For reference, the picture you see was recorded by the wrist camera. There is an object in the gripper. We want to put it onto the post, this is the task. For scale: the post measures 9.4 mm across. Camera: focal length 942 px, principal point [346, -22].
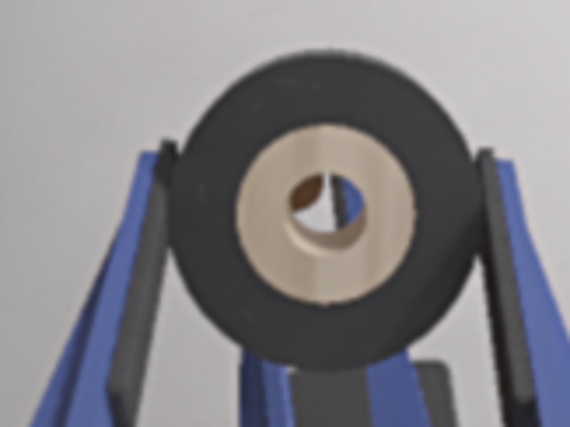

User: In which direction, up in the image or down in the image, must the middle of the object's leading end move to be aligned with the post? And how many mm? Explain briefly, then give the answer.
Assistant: Leading end at [326, 193], post at [293, 181]
Gap along the axis ≈ 5.2 mm
Pushed straight on, it lands at [326, 184]
Its miss has a component of 3.6 px down in the image
Scale that way ≈ 6.82 px/mm
Offset = 3.6 / 6.82 = 0.5 mm
Answer: 0.5 mm up
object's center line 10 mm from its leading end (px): [325, 211]
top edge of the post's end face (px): [293, 149]
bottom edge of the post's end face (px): [293, 213]
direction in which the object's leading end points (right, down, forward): [-0.01, -0.01, 1.00]
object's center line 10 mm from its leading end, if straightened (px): [325, 211]
